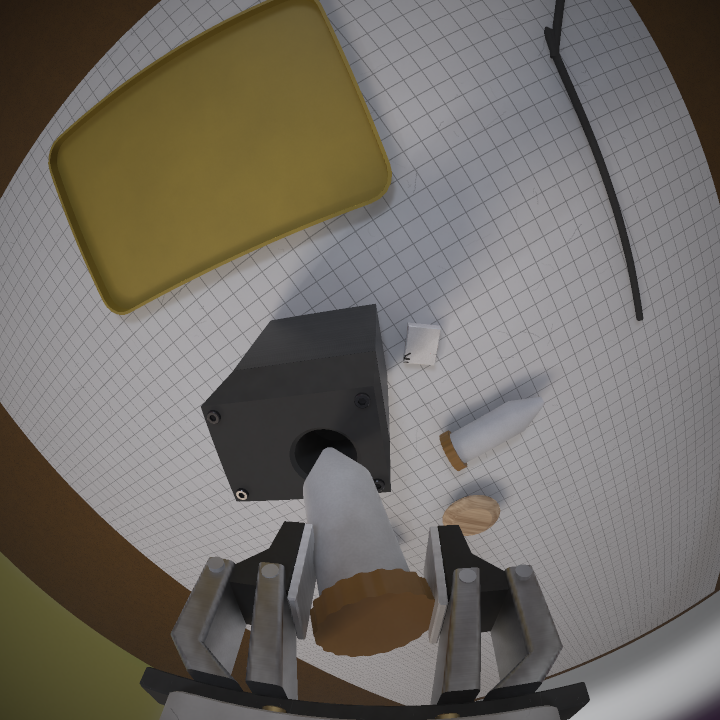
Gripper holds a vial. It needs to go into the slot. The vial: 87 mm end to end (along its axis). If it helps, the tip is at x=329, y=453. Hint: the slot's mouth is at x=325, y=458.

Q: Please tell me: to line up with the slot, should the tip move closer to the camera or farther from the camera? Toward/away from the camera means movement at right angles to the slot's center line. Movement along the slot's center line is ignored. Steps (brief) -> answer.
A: Tip at x=329, y=453, slot at x=325, y=458
Gap along the axis ≈ 3.7 mm
Pushed straight in, it lands at x=330, y=449
Its miss has a component of 10.5 px closer to the camera
Scale that way ≈ 1.82 px/mm
Offset = 10.5 / 1.82 = 5.8 mm
=> Farther

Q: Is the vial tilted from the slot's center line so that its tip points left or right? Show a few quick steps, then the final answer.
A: Tip at x=329, y=453
50 mm back along its center line: x=351, y=535
If it were straight, that would be at x=311, y=535
The difference has a component of 39.0 px right
At about 3.04 px/mm, that's 39.0 / 3.04 = 12.8 mm
Its back end leans asin(12.8 / 50) = 15° that way, so its tip points left
=> Left

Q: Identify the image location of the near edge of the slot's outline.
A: x=331, y=432

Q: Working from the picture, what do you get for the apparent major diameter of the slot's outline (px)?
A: 64 px

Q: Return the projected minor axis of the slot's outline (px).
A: 51 px

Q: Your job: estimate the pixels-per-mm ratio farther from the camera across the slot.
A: 1.8

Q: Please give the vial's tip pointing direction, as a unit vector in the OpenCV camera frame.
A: [-0.21, -0.35, 0.92]

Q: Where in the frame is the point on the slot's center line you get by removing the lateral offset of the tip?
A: x=324, y=463
